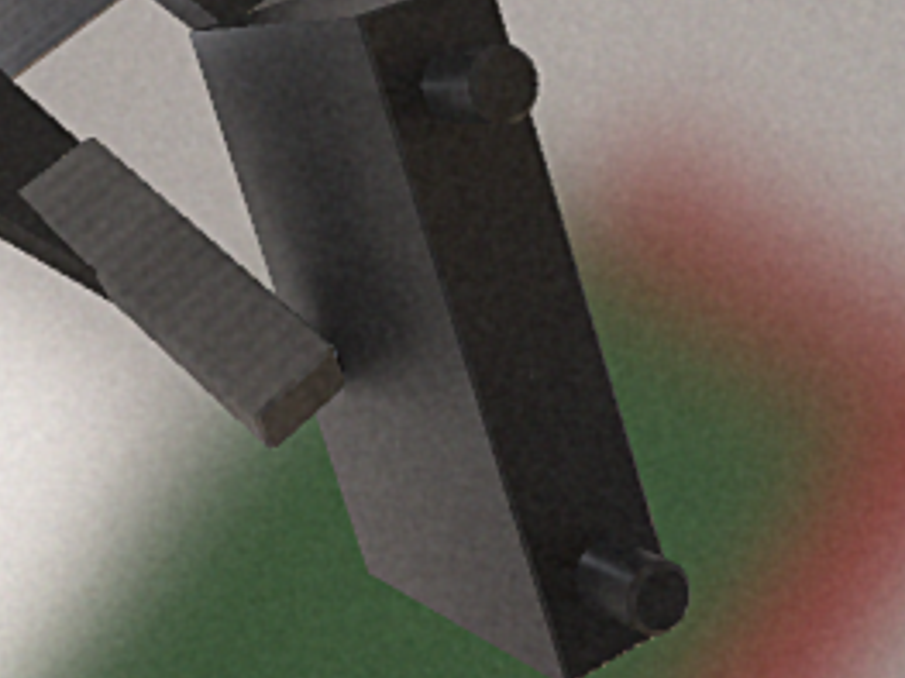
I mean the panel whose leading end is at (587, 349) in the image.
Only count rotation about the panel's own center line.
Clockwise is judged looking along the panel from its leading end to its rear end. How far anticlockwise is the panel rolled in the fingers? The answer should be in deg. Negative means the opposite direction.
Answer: -19
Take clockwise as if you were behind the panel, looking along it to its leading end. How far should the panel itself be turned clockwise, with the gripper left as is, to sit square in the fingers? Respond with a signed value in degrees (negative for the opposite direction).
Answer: +19
